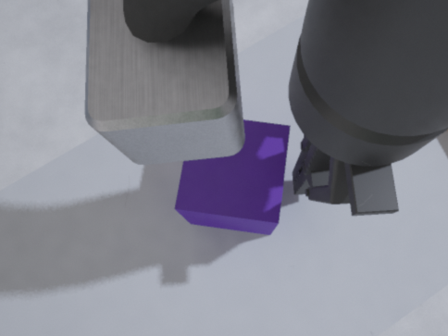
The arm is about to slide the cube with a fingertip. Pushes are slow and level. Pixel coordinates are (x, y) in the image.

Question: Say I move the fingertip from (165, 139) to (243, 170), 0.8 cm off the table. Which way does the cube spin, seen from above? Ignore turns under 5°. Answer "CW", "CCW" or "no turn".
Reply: CW
